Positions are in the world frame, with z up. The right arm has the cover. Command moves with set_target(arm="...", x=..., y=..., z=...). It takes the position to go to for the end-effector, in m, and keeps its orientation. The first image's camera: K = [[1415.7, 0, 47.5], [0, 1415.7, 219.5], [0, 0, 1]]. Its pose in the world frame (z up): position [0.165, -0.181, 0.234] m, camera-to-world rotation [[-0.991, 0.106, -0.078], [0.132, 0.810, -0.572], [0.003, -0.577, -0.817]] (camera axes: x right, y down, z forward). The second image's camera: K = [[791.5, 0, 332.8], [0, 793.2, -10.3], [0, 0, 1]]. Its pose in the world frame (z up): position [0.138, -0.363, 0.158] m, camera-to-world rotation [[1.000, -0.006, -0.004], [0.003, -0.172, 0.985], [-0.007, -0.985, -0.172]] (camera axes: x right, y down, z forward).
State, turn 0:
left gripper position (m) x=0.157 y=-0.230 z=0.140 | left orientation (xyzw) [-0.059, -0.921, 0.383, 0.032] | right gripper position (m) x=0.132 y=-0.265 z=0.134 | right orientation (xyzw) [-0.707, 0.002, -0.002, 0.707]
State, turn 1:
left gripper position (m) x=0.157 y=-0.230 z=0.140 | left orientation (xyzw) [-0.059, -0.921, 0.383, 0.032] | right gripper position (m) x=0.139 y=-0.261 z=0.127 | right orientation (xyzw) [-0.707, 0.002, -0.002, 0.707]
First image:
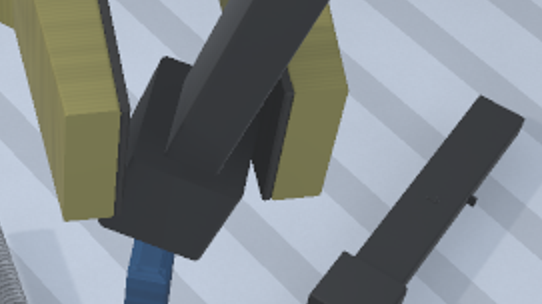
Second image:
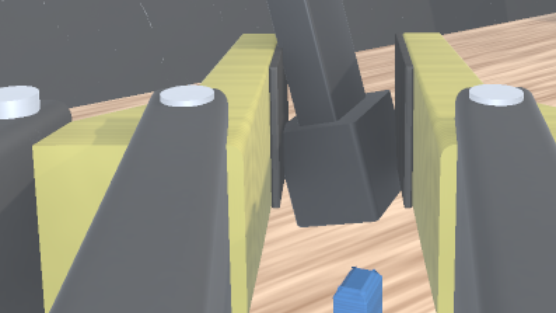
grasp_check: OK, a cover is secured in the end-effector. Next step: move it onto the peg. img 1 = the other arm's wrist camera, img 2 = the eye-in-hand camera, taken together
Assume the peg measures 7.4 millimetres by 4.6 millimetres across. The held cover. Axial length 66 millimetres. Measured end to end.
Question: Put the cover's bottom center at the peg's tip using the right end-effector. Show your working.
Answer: Now at x=0.139 y=-0.261 z=0.127
Move by x=0.000 y=0.000 z=-0.011
x: 0.139 + 0.000 = 0.139
y: -0.261 + 0.000 = -0.261
z: 0.127 - 0.011 = 0.116
Answer: set_target(arm="right", x=0.139, y=-0.261, z=0.116)
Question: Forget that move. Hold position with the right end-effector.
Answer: set_target(arm="right", x=0.139, y=-0.261, z=0.127)
